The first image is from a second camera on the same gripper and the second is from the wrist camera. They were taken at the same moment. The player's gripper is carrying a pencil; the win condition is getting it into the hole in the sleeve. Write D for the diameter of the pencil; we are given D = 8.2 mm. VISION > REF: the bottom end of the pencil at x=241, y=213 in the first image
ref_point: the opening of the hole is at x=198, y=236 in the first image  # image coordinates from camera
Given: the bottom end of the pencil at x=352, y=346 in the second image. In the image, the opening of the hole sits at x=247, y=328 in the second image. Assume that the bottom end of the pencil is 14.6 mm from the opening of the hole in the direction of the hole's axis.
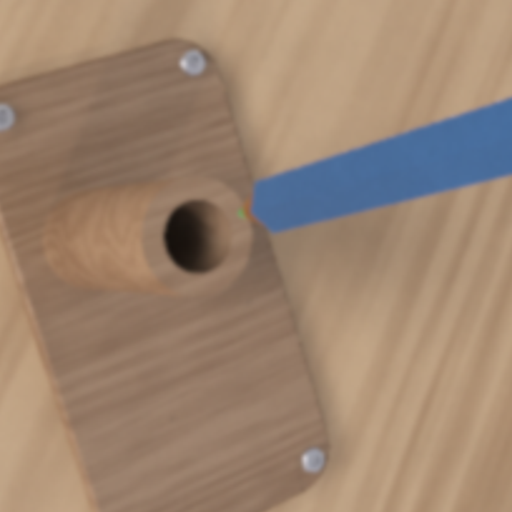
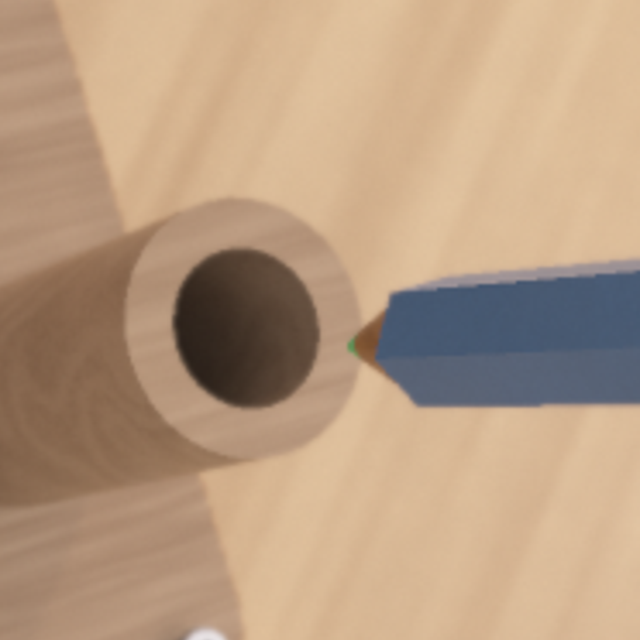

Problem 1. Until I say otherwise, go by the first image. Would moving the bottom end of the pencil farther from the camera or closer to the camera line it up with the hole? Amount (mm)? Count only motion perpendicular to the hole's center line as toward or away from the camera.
0 mm

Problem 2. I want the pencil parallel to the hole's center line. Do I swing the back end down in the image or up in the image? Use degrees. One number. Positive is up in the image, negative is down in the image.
-6

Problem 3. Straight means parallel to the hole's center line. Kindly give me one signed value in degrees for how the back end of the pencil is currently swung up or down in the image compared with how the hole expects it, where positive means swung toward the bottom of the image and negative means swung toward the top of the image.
-6°

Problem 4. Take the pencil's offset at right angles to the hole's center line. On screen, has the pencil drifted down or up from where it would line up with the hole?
Up
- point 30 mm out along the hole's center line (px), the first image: x=300, y=234
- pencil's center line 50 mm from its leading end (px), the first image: x=462, y=149
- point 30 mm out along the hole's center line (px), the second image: x=471, y=259
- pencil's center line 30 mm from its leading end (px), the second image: x=615, y=332
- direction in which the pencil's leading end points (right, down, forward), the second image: [-0.52, -0.08, 0.85]
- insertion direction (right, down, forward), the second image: [-0.51, 0.03, 0.86]
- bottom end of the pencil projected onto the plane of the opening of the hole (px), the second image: x=252, y=373
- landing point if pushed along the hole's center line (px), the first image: x=195, y=215

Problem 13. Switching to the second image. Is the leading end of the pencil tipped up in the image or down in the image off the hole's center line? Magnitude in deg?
up, 6°

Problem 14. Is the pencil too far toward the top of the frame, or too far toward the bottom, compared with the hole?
Too far toward the bottom

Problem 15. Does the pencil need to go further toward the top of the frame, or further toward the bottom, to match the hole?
Further toward the top
